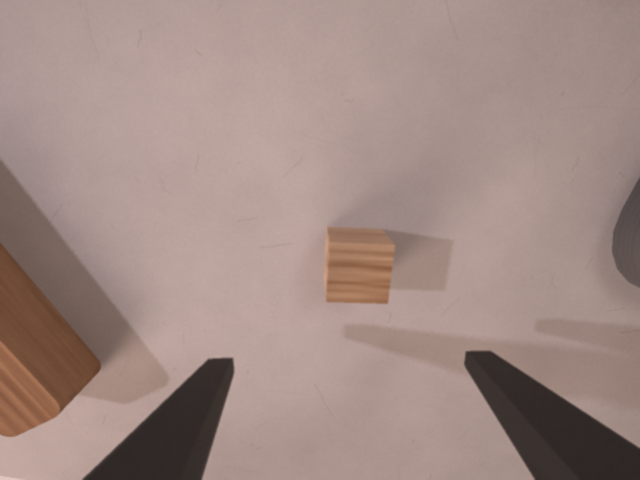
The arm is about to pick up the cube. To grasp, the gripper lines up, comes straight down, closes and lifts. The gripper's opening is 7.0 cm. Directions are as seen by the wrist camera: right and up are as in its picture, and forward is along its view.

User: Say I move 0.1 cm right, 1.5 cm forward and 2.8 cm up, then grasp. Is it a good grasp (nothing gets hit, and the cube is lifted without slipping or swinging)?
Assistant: Yes
